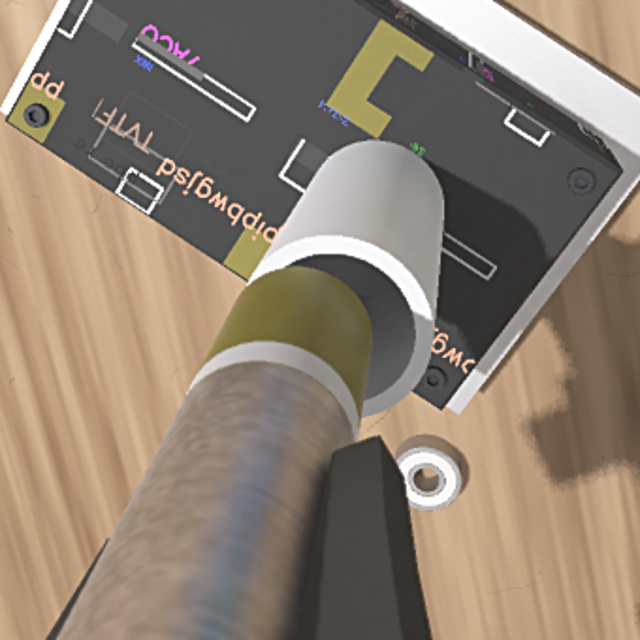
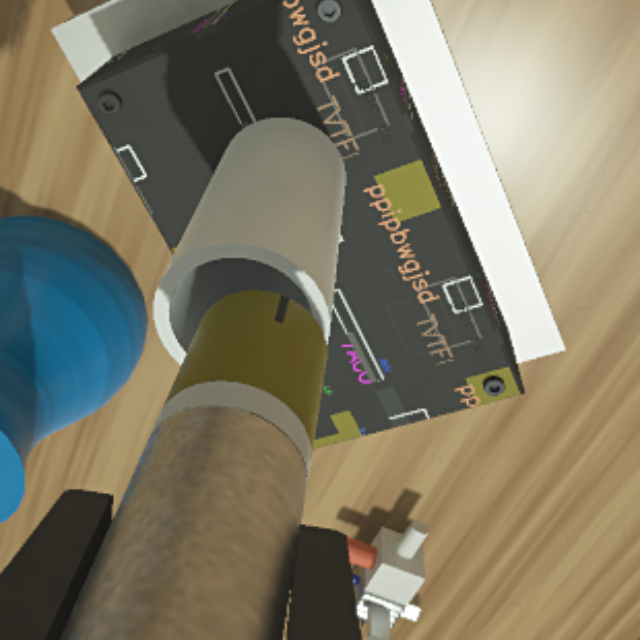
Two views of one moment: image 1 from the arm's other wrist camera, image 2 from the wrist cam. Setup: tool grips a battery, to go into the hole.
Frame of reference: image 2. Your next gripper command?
Tilt the battery's rear end 2 deg to the right, pivoting on its tip. Shift the battery 4 mm to the left and 2 mm nearer to the camera. Then guide it straight in.
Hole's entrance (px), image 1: (334, 329)
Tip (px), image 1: (300, 333)
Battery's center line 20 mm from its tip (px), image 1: (268, 430)
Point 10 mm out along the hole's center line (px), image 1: (320, 370)
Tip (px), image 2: (262, 345)
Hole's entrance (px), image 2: (240, 321)
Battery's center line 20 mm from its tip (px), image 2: (230, 453)
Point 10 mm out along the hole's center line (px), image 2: (226, 368)
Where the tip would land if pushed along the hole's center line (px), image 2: (264, 336)
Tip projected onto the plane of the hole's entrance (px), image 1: (303, 326)
